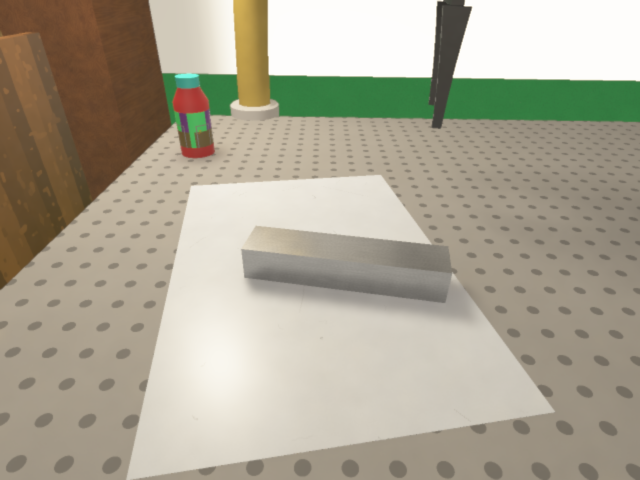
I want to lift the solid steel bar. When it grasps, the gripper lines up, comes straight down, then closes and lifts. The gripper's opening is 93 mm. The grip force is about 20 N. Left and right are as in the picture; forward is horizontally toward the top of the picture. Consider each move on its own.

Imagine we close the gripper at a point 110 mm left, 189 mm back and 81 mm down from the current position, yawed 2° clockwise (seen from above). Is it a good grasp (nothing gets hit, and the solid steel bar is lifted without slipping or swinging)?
Yes

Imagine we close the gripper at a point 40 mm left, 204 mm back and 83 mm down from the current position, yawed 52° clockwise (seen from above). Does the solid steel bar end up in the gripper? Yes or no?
No

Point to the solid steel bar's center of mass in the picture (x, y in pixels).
(345, 262)

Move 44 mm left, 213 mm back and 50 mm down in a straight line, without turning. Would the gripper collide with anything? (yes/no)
no

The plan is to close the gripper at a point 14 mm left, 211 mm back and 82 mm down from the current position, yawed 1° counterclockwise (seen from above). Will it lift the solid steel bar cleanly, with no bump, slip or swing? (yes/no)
no

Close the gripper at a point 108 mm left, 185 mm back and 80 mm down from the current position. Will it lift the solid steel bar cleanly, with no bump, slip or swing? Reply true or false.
true

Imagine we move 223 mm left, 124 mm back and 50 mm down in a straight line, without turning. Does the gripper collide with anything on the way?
No

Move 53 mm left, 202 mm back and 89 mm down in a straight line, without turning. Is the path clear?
No

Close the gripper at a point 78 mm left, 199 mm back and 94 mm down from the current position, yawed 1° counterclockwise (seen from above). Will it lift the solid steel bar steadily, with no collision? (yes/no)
no
